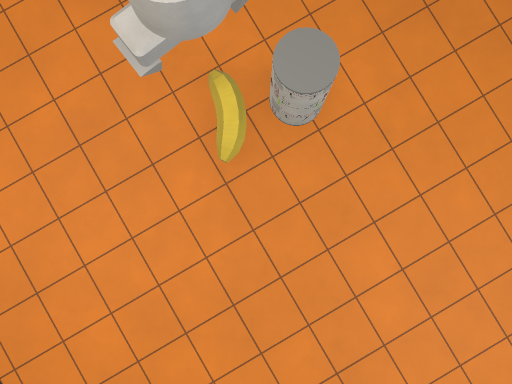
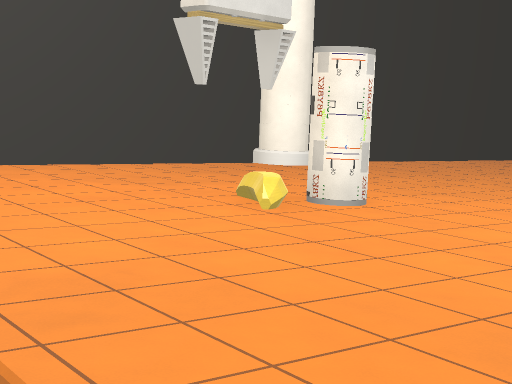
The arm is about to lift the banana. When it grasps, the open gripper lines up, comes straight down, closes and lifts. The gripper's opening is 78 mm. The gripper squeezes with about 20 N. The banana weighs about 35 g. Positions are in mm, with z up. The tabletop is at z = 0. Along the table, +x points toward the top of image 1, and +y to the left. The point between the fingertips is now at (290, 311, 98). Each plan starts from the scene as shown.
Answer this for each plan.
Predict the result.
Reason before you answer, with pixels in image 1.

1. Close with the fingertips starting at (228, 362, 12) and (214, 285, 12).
Open fingertips: (151, 127) and (230, 141)
Their height above the table: 12 mm
Way in: a finger hits the banana at (233, 134).
Answer: A finger hits the banana on the way in.

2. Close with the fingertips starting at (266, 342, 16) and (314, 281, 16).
Open fingertips: (171, 88) and (234, 40)
Their height above the table: 16 mm
Way in: clear.
Between the pads: nothing. They close 11 mm to the side of it.
Answer: The fingers miss it, and close on air.
